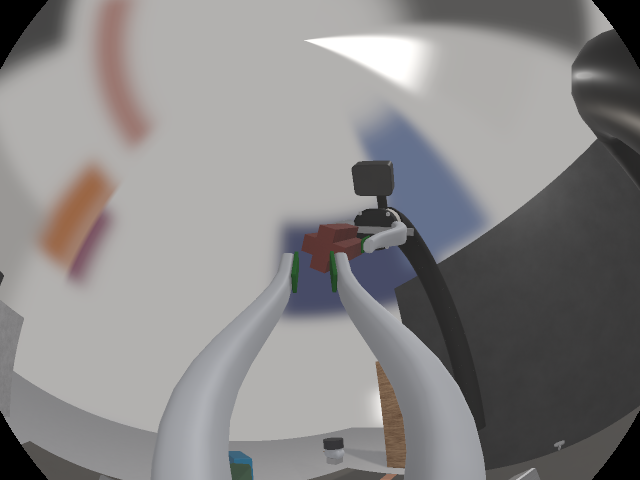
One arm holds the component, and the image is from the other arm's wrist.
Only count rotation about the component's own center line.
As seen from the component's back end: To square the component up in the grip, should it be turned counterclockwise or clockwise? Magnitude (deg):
Clockwise, 14°
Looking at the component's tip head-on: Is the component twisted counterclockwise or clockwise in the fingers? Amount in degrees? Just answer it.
Clockwise, 14°
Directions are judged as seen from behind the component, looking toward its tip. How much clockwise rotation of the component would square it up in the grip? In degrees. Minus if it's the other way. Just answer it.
14
